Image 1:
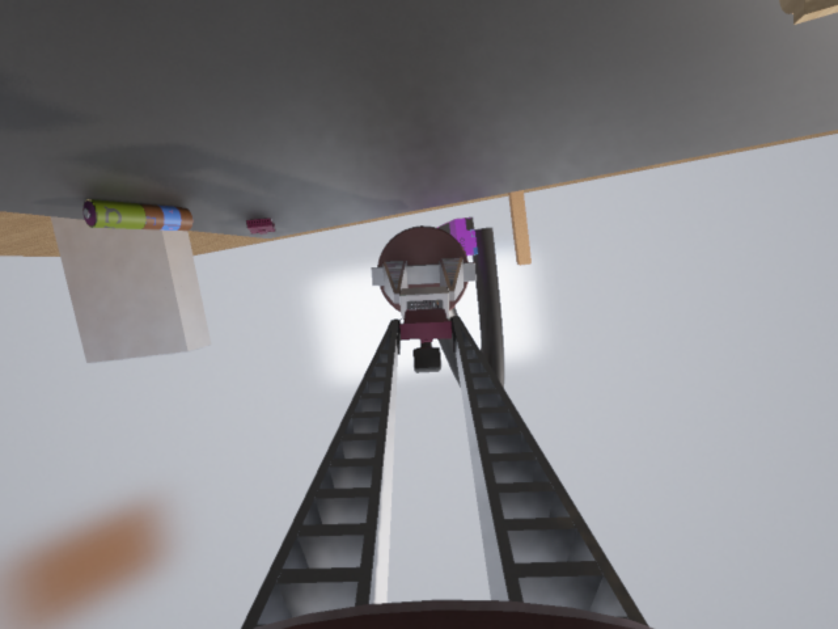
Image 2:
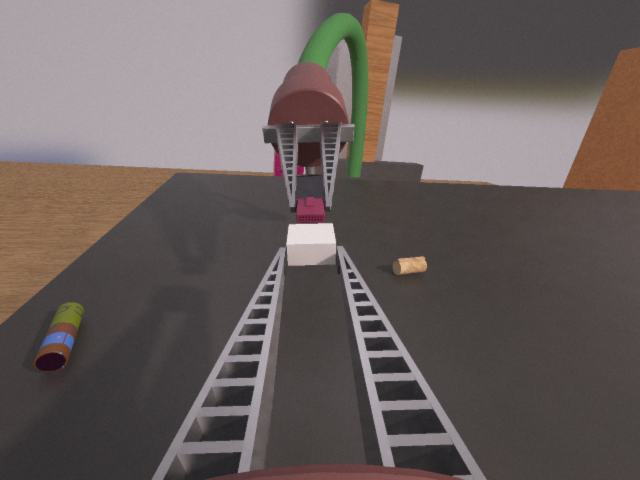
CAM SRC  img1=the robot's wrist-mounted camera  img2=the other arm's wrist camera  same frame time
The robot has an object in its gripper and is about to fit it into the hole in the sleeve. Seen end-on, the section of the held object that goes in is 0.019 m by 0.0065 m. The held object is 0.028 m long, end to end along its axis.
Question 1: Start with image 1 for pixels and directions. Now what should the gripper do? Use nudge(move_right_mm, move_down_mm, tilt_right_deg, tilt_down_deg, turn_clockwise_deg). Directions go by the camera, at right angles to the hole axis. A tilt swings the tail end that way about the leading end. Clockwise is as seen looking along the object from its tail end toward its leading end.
nudge(0.0, 0.0, 0, 0, 0)
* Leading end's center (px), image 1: (425, 315)
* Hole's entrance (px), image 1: (424, 306)
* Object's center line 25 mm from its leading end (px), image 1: (425, 329)
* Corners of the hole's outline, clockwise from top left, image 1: (406, 301), (442, 299), (443, 312), (406, 313)
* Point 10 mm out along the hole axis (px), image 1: (425, 310)
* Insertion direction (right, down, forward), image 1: [0.02, -0.22, 0.97]
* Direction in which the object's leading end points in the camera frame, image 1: [0.02, -0.22, 0.97]
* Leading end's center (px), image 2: (310, 218)
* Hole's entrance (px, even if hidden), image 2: (311, 233)
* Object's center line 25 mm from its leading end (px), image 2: (310, 204)
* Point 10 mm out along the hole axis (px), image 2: (310, 226)
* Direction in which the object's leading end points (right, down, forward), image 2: [0.03, 0.49, -0.87]
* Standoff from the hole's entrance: 21.4 mm
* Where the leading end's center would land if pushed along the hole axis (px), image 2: (311, 233)
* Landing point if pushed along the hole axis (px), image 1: (424, 306)
